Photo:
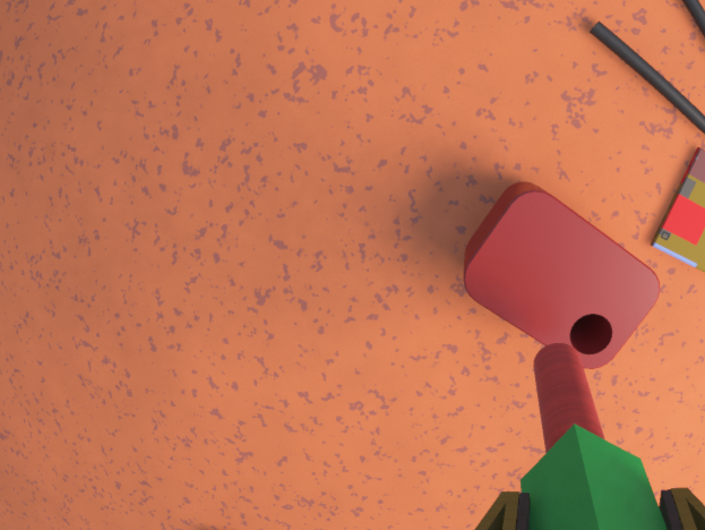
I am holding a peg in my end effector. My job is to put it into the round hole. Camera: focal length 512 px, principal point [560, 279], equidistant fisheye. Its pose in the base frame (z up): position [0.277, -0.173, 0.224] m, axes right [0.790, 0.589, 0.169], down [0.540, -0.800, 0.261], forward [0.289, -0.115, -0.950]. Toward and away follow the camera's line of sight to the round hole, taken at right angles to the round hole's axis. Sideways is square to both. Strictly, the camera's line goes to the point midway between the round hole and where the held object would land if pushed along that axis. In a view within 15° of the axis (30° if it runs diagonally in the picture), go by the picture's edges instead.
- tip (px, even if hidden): [556, 360]
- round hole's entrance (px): [591, 334]
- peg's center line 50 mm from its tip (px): [577, 455]
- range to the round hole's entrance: 20.2 cm
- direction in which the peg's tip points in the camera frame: [-0.12, -0.38, 0.92]
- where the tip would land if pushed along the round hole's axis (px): [547, 339]

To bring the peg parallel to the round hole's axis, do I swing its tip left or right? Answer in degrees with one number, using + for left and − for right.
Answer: +6

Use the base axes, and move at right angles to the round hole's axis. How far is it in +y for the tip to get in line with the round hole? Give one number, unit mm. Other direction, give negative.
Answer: +11

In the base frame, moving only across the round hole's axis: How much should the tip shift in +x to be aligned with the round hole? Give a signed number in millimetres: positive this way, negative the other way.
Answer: +13

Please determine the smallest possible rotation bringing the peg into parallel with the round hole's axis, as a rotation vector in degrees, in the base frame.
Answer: [-7, -2, 0]

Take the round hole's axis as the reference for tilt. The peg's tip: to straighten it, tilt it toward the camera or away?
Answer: Away, by 5°.

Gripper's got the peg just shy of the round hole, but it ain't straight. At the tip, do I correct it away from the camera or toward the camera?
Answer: Away

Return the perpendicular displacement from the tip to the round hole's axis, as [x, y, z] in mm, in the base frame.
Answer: [13.4, 10.9, 0.0]
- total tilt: 7°
